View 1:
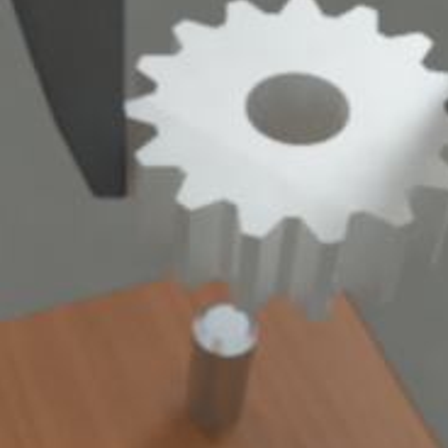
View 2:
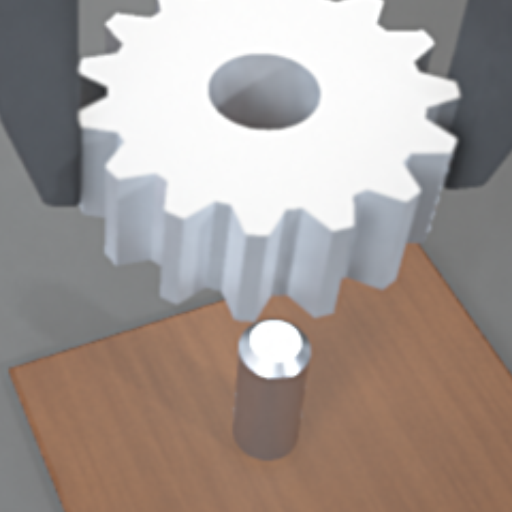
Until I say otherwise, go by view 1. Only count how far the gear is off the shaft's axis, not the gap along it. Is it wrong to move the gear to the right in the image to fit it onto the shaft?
Yes
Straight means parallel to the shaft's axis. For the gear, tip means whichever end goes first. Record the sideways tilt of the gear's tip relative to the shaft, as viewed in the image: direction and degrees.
Right, 2°
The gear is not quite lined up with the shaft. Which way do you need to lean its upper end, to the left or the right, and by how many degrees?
To the right, 2°
